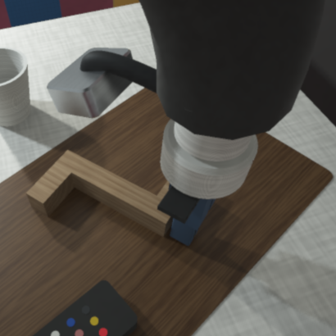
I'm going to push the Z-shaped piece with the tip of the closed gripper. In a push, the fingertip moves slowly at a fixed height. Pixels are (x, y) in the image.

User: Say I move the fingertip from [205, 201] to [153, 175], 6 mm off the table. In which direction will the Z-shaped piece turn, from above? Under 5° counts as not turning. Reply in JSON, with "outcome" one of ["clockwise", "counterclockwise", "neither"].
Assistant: {"outcome": "counterclockwise"}
